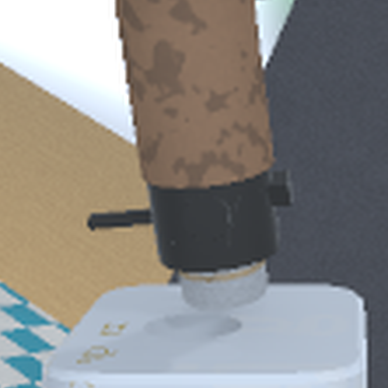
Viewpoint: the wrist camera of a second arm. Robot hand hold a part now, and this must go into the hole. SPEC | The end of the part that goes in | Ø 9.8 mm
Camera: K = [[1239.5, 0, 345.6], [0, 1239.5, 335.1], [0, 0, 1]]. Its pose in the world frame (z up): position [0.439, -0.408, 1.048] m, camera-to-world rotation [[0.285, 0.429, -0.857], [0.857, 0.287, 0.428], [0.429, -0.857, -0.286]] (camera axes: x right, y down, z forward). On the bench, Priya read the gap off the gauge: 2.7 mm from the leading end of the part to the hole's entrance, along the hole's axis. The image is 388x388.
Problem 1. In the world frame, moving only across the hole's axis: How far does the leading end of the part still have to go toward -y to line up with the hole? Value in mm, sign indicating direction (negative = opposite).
4.3
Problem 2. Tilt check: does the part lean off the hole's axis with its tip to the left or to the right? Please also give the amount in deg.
6° right
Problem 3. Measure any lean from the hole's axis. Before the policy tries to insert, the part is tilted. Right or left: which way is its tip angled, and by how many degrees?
Right, 6 degrees
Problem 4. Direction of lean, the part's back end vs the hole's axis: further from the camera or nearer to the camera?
Nearer
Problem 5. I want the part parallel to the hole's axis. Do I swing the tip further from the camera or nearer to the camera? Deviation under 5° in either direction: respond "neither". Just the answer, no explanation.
Nearer
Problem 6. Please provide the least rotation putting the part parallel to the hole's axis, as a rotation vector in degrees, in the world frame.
[-7, -6, -4]
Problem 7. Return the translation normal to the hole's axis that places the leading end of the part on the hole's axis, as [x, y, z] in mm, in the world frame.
[2.9, -4.3, -1.2]
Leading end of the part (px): (225, 294)
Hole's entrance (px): (192, 325)
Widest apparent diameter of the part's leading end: 82 px
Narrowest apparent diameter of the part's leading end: 29 px
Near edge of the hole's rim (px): (192, 338)
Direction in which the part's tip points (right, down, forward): [0.09, 0.91, 0.40]
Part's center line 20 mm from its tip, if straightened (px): (221, 117)
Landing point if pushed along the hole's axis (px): (226, 317)
